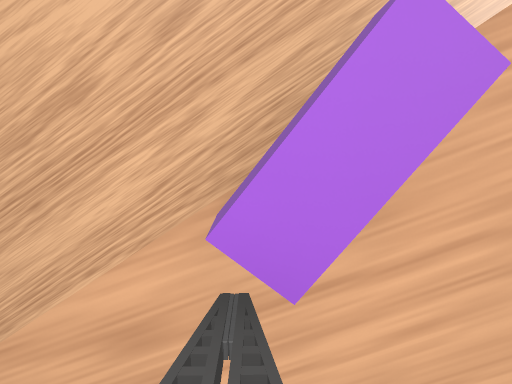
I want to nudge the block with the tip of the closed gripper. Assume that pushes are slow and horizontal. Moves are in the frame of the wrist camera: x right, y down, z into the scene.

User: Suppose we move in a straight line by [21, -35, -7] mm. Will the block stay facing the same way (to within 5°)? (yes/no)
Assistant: yes

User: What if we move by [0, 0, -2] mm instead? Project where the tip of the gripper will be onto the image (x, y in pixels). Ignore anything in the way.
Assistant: [234, 302]

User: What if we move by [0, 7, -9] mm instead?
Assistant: [233, 329]
